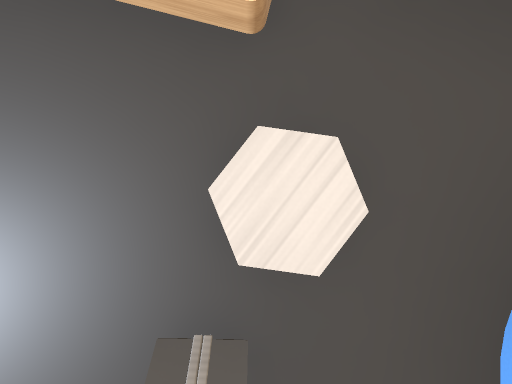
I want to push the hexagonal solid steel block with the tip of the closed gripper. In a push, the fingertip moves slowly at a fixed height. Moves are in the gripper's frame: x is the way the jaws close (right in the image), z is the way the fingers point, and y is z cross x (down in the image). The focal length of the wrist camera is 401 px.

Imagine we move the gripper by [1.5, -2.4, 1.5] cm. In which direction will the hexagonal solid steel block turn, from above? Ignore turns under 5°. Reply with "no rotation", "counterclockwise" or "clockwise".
no rotation

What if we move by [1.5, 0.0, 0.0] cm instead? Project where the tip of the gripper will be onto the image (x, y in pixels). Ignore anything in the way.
[266, 359]
